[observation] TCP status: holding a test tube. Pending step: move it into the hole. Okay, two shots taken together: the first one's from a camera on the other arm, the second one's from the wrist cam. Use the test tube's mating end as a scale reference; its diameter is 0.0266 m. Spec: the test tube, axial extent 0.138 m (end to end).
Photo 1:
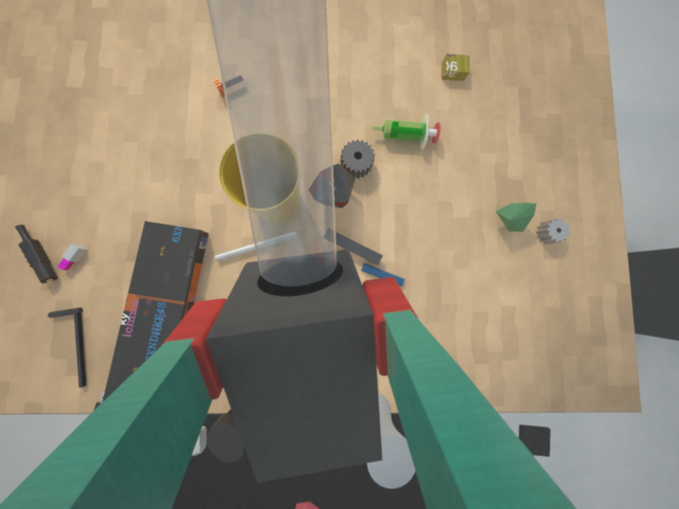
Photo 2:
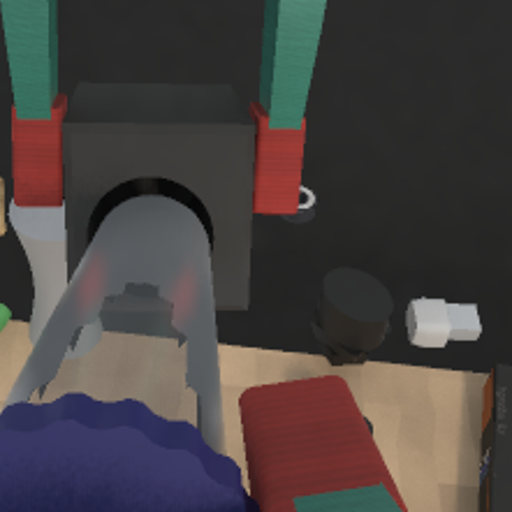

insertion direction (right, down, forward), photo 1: [0.10, 0.92, 0.38]
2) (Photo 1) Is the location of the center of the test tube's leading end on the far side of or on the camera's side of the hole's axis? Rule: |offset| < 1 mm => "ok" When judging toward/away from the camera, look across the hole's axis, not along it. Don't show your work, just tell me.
far side
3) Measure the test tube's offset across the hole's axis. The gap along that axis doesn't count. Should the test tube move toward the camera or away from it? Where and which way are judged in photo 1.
toward
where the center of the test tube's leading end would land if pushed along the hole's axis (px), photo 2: (152,249)
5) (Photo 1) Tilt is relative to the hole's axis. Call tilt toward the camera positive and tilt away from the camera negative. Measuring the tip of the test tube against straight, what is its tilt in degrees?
-6.7°
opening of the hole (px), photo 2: (150,238)
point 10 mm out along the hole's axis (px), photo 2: (151,252)
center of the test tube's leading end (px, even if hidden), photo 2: (152,251)
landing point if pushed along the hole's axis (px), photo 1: (299,270)
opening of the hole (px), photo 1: (300,273)
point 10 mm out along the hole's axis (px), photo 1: (296,246)
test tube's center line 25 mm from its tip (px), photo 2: (146,277)
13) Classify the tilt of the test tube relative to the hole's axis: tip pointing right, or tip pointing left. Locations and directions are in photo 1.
left
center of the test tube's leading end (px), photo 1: (299,266)
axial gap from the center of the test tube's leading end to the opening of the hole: 0.2 cm
